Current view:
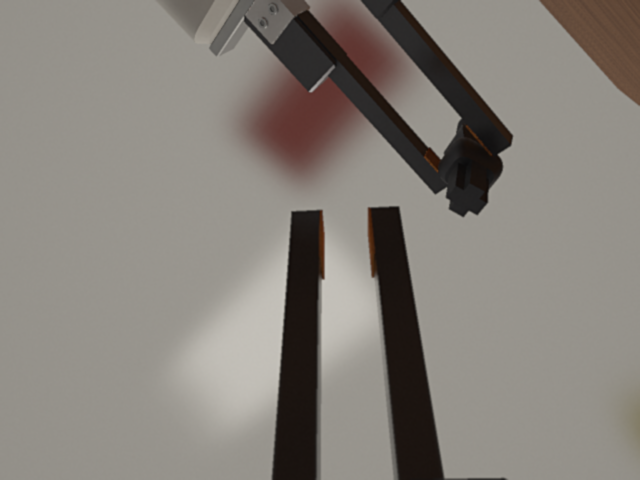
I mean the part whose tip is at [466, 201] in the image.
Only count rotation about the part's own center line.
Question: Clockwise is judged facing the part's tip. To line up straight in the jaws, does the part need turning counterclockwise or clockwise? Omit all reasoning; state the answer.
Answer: Clockwise
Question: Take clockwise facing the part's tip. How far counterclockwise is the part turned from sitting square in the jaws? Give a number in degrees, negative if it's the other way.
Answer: 19
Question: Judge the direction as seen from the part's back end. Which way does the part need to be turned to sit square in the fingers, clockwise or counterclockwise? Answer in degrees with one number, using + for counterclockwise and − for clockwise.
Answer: 19
